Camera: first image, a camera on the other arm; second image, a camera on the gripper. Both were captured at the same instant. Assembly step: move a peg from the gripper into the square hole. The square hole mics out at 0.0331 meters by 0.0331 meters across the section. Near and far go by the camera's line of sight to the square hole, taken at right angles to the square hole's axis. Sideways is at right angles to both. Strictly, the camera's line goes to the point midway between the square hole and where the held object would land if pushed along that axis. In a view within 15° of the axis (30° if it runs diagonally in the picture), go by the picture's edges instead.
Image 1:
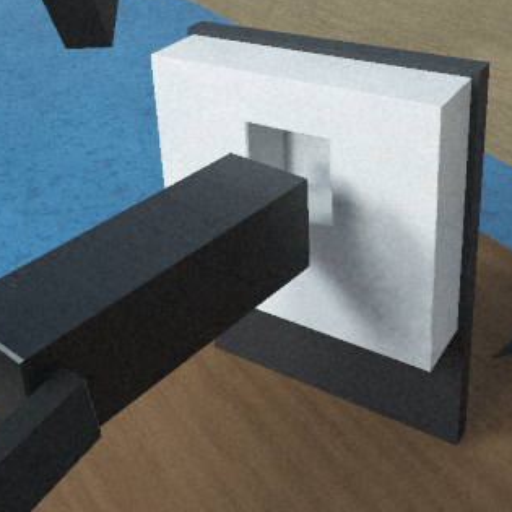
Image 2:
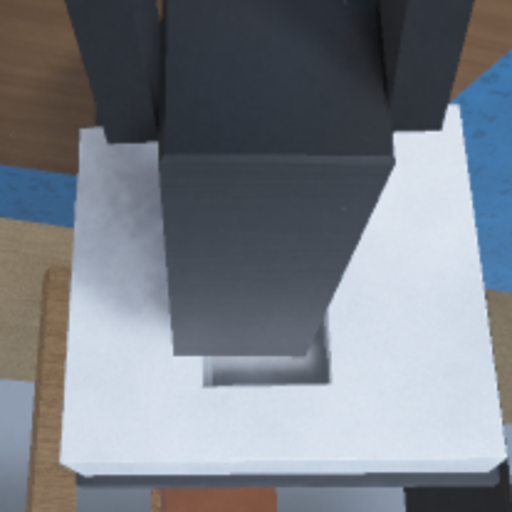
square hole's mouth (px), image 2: (263, 322)
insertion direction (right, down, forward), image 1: [0.56, -0.35, 0.75]
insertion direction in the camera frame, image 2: [0.14, 0.40, 0.90]
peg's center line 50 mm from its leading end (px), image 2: (249, 215)

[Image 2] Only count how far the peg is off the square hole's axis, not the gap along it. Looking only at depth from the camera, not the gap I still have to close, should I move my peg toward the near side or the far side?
Toward the near side.

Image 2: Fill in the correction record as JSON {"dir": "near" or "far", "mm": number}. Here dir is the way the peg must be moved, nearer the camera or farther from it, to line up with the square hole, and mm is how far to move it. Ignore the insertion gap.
{"dir": "near", "mm": 2.7}
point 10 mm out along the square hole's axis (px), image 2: (261, 311)
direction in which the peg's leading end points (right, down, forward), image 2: [0.01, 0.40, 0.91]
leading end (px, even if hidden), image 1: (271, 207)

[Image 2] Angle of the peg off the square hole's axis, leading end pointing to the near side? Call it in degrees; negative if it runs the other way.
-2

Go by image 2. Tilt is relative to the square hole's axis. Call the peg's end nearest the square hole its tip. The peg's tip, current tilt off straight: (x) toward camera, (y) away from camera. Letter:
y
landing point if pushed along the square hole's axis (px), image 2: (244, 317)
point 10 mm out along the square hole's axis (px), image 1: (273, 186)
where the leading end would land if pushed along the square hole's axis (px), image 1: (301, 182)
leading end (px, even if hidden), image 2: (238, 294)
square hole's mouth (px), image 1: (288, 174)
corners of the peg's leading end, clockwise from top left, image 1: (234, 154), (307, 179), (309, 261), (239, 232)

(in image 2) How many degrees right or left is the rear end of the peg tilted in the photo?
7° right.
